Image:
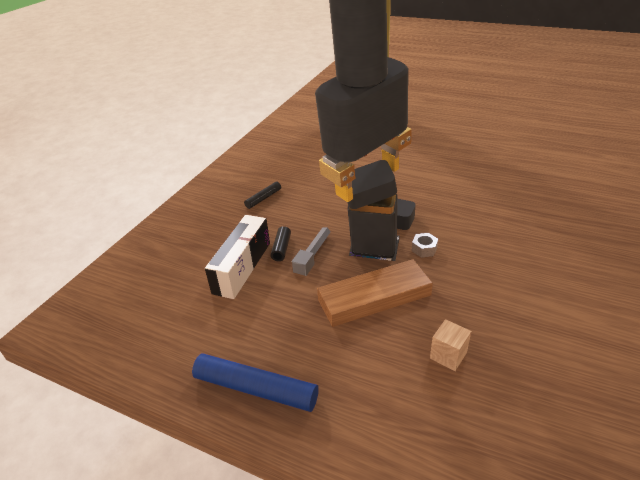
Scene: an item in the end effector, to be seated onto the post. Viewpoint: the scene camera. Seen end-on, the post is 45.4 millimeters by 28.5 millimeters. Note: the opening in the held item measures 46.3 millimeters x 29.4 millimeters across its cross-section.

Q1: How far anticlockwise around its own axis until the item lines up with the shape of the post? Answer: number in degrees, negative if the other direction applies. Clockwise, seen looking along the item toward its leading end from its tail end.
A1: -26

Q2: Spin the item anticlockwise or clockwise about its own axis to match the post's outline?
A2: Clockwise

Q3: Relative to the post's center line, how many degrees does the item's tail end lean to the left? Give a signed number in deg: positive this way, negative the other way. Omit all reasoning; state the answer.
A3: 8

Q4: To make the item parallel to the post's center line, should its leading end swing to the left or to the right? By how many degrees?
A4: Left, 8 degrees

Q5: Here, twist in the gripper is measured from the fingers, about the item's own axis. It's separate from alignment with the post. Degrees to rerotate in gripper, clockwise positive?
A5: -27°

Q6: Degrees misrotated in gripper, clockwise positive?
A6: +27°

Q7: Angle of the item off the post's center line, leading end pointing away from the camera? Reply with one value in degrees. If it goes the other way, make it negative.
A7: -2

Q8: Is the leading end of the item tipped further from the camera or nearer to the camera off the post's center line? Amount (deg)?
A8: Nearer, 2 degrees

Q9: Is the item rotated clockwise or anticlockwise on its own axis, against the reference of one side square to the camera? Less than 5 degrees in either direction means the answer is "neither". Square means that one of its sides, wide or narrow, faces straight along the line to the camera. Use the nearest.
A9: Anticlockwise

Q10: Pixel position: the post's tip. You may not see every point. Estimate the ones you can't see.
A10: (372, 195)

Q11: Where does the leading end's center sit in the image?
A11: (369, 191)

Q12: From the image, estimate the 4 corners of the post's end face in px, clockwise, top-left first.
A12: (352, 183), (396, 186), (393, 208), (347, 203)

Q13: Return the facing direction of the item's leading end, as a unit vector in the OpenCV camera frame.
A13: [0.24, 0.61, 0.75]

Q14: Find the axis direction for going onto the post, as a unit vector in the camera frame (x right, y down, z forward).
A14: [0.11, 0.60, 0.79]

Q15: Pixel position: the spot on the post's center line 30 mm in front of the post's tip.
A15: (371, 174)

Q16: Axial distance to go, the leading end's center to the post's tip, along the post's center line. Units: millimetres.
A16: 6 mm

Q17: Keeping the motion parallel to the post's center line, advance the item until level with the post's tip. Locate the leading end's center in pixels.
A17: (370, 195)
